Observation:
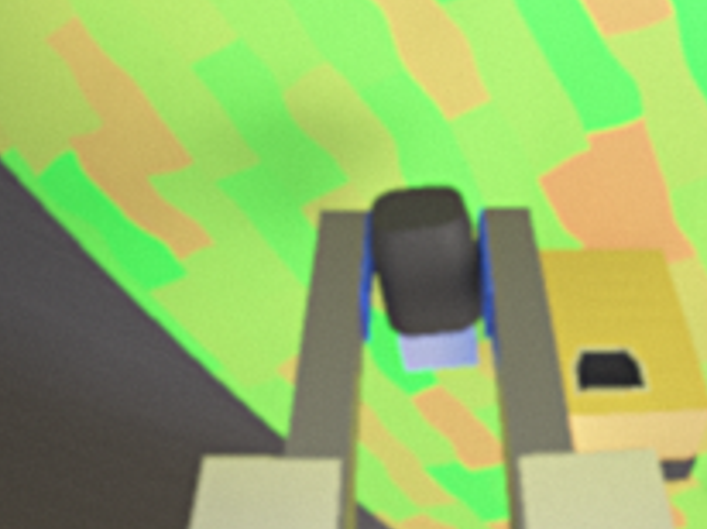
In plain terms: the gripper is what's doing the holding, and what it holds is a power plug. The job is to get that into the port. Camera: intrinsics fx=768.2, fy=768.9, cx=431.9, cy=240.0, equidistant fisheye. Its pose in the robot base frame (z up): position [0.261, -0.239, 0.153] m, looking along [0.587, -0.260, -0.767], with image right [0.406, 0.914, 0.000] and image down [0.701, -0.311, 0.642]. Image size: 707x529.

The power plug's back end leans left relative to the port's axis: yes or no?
Yes
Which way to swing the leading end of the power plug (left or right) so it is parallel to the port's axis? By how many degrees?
6° left
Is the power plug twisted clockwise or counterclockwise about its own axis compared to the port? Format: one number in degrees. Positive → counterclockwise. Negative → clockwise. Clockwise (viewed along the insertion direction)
1
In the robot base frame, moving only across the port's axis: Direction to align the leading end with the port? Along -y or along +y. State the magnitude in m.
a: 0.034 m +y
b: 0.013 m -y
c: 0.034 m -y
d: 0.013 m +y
a
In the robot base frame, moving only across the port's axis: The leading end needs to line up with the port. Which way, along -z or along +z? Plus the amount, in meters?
0.004 m -z
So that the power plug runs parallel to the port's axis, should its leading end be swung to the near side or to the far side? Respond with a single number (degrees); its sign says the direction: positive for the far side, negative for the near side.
-2
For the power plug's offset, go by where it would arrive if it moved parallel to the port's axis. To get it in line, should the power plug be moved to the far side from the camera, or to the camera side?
To the far side from the camera, 10 mm.
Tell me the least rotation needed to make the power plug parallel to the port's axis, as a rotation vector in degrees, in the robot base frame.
[0, -1, -6]
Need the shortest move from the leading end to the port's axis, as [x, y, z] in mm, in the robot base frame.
[14.9, 34.5, -3.8]
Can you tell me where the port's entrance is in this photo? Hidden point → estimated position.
(608, 369)
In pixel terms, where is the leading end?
(441, 348)
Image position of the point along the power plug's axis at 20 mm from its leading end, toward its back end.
(429, 278)
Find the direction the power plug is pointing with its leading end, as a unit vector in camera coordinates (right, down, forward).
[0.12, 0.75, 0.65]
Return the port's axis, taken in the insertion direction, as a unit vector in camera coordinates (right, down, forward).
[0.01, 0.77, 0.64]
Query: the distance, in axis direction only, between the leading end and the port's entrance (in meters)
0.012
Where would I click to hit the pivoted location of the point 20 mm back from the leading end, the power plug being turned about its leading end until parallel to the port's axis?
(441, 276)
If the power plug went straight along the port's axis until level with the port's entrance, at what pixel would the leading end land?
(441, 386)
